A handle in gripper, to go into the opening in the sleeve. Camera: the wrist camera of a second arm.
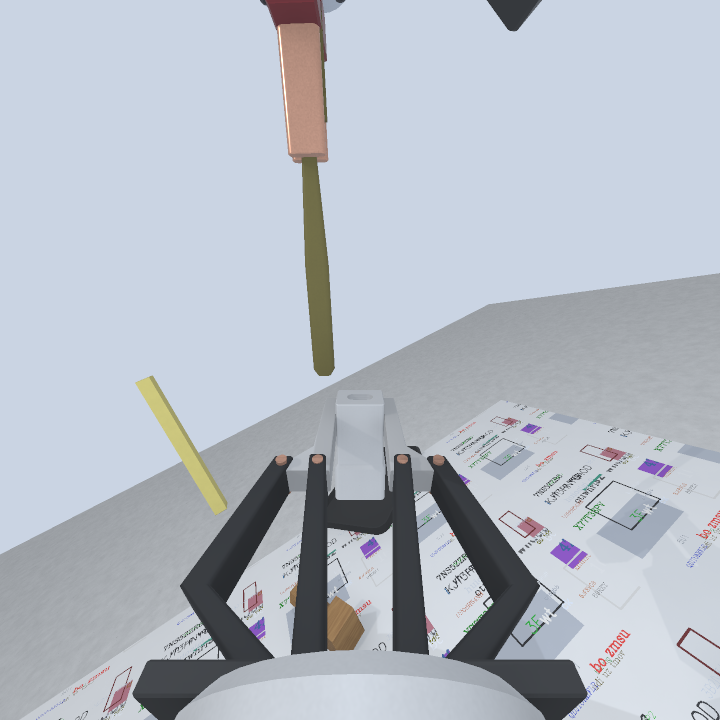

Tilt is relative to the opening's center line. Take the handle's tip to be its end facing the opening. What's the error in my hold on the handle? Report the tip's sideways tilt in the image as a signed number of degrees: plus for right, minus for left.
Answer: 2°
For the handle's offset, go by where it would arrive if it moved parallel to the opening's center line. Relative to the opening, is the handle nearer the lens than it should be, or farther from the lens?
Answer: Farther
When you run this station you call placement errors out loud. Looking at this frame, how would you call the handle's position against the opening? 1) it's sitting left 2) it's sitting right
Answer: 1
